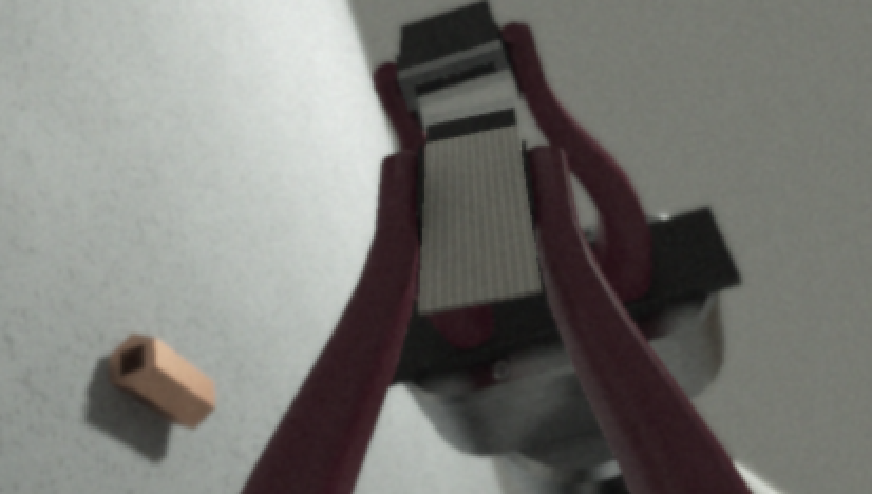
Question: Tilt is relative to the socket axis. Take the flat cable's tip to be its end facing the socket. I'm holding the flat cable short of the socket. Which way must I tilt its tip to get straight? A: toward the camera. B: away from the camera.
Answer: B
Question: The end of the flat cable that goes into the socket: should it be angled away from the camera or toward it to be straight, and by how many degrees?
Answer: Away from the camera, 5°
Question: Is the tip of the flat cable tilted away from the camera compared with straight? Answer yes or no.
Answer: no
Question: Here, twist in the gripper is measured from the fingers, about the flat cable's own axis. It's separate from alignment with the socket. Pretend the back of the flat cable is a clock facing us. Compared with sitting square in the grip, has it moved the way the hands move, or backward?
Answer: It has moved backward, 10°.
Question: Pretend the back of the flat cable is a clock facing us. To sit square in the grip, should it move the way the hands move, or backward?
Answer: It should move the way the hands move, 10°.
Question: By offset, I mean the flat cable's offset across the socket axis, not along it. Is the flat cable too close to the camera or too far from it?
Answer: Too close
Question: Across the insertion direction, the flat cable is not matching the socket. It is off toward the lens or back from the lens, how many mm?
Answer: Toward the lens, 2.2 mm.
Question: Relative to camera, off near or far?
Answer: Near
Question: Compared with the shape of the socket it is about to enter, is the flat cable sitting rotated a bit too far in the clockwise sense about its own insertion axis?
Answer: Yes
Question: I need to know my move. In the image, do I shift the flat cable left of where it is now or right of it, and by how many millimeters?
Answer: Left of it, 2.1 mm
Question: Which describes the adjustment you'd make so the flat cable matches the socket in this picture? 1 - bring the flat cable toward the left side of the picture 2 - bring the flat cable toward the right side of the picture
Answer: 1
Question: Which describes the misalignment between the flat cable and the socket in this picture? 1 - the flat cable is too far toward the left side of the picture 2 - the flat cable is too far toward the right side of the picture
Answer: 2
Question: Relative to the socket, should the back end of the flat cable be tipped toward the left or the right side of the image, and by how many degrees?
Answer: Toward the right side, 3 degrees
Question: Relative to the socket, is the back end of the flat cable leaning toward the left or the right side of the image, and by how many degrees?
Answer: Toward the left side, 3 degrees
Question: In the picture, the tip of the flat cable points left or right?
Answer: right
